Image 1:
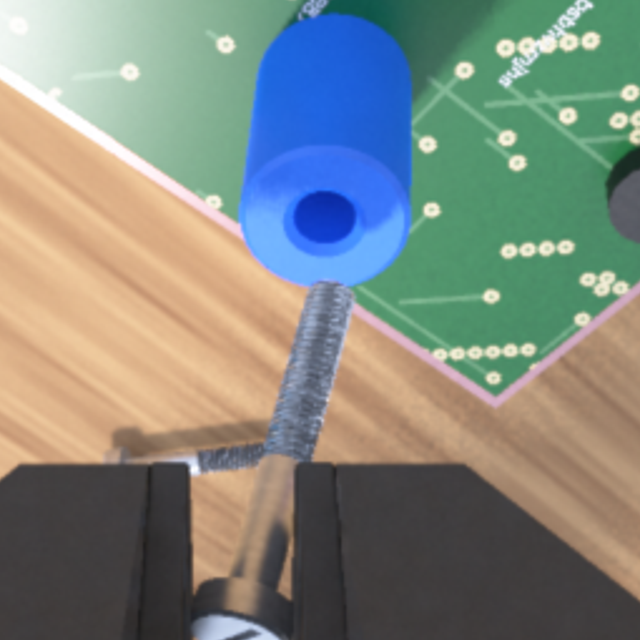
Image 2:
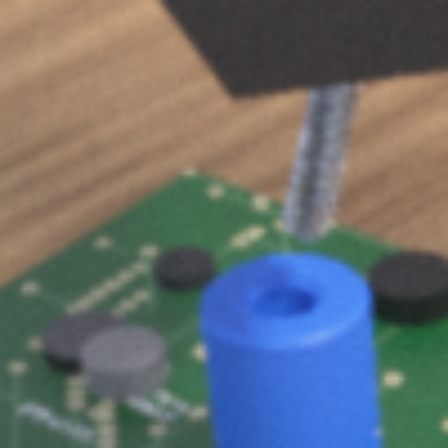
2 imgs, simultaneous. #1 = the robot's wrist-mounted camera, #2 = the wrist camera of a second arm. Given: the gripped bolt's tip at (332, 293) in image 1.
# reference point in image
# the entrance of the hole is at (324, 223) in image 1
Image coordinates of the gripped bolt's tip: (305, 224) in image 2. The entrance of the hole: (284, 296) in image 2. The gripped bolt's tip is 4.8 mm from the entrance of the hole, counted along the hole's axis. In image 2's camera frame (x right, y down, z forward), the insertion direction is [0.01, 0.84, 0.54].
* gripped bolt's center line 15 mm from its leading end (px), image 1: (274, 502)
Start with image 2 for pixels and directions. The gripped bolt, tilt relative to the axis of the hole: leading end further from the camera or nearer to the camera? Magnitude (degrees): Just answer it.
12 degrees further
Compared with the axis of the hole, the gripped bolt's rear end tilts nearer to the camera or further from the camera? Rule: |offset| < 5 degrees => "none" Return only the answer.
nearer
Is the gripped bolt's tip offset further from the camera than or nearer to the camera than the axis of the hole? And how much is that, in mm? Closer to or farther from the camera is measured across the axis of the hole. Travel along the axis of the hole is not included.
1 mm further
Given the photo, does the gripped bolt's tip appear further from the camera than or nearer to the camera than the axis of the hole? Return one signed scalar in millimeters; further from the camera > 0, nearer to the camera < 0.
1
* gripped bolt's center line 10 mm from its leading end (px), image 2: (332, 102)
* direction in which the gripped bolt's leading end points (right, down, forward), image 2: [-0.25, 0.72, 0.65]
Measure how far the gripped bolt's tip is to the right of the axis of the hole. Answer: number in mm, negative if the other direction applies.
2
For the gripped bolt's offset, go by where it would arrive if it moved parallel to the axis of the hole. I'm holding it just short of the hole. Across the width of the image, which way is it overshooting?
To the right.
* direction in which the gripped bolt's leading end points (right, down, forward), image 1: [0.24, -0.86, 0.45]
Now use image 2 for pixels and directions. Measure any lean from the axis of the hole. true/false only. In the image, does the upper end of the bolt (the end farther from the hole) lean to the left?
false
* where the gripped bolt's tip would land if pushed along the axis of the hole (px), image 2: (311, 289)
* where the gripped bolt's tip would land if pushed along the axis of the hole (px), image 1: (334, 246)
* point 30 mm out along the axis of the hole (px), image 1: (300, 587)
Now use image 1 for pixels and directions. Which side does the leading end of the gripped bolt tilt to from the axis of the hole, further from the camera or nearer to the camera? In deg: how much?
15 degrees nearer
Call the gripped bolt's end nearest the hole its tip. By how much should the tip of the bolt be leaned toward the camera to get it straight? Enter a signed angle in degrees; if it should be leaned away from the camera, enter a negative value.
-15°
